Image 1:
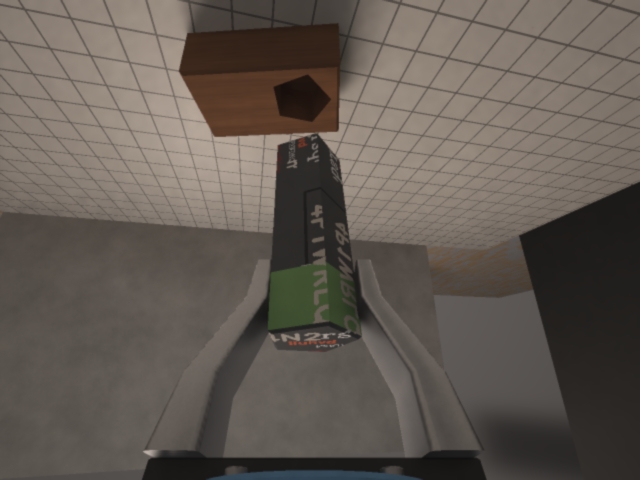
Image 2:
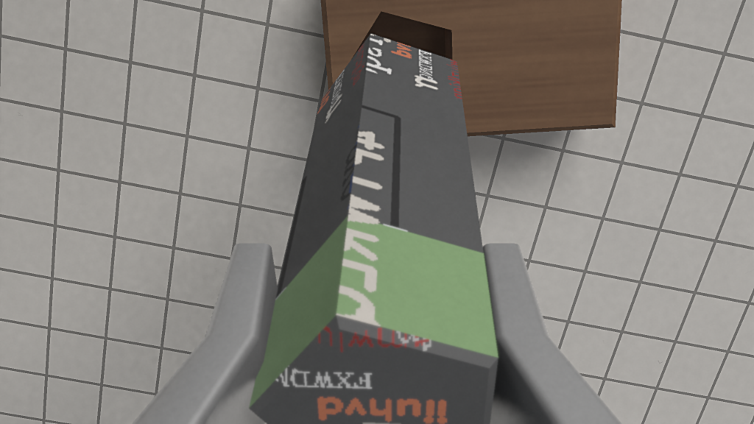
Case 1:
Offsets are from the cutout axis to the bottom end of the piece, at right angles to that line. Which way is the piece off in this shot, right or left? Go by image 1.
It's off to the right.

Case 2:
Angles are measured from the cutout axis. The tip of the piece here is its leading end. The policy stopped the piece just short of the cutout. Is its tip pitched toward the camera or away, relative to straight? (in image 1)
Its tip is pitched away from the camera.

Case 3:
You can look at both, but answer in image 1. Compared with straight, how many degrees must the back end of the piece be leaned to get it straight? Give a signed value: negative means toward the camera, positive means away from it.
+13.5°

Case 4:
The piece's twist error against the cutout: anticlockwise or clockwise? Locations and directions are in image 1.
The twist error is clockwise.

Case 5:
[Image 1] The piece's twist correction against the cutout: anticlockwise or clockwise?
The twist correction is anticlockwise.

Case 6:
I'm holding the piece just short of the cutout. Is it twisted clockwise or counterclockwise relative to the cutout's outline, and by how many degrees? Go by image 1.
Clockwise, 3.6 degrees.
